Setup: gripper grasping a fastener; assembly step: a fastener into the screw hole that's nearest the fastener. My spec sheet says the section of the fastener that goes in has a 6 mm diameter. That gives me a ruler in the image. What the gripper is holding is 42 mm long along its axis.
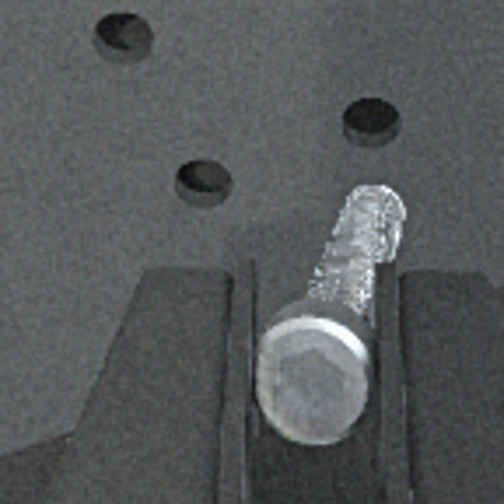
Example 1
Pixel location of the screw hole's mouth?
(370, 123)
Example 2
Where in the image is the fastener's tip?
(375, 213)
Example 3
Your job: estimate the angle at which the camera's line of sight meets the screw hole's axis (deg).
33.4
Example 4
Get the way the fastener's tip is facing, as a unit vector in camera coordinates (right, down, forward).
[0.17, -0.05, 0.98]
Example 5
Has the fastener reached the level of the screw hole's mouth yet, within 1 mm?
No
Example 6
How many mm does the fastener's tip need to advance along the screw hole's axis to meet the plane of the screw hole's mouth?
15.5 mm
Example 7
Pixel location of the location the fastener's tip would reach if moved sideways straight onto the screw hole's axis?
(375, 213)
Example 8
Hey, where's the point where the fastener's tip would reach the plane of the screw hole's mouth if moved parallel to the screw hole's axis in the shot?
(370, 122)
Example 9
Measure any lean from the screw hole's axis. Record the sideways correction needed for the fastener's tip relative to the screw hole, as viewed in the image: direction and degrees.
Left, 7.1°
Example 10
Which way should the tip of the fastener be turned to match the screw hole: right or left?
Left
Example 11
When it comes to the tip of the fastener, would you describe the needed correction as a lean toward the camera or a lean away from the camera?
Toward
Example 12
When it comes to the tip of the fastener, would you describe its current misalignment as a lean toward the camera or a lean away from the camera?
Away
